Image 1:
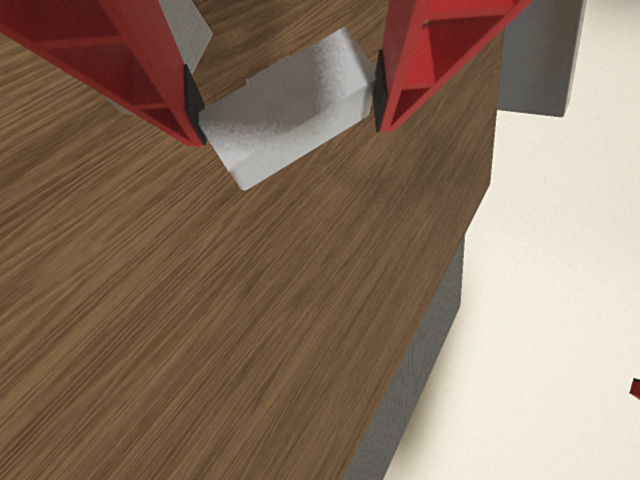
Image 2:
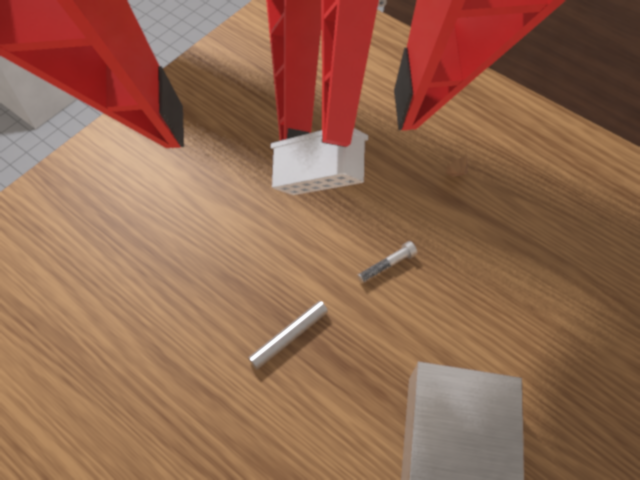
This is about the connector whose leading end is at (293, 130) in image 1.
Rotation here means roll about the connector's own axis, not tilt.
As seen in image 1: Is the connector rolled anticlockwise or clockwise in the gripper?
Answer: Anticlockwise
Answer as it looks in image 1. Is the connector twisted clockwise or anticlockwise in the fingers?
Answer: Anticlockwise
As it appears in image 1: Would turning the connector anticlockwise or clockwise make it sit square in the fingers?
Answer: Clockwise
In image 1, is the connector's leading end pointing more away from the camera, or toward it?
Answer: Away
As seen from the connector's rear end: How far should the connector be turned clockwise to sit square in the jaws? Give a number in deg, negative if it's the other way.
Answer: +28
